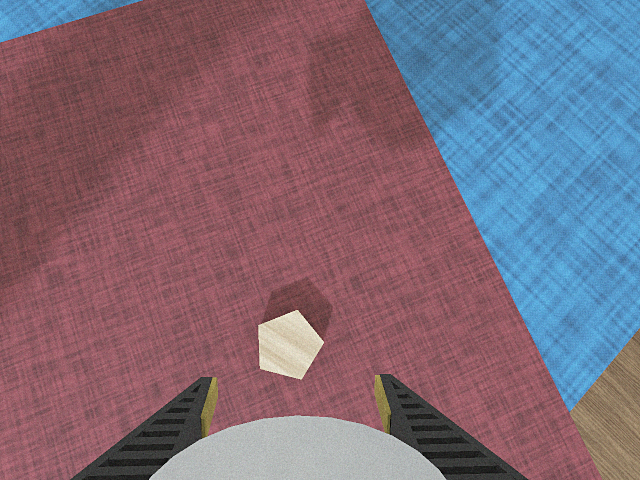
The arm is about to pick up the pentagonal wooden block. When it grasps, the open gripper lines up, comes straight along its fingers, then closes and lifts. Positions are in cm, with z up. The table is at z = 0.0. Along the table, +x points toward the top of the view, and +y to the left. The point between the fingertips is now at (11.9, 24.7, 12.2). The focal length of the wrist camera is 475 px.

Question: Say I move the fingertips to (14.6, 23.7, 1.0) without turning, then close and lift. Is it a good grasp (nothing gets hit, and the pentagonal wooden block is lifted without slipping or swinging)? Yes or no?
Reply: No

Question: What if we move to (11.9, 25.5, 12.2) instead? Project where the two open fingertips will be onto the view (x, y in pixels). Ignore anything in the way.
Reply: (194, 386) and (351, 383)

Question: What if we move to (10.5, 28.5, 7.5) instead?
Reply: (145, 413) and (272, 410)
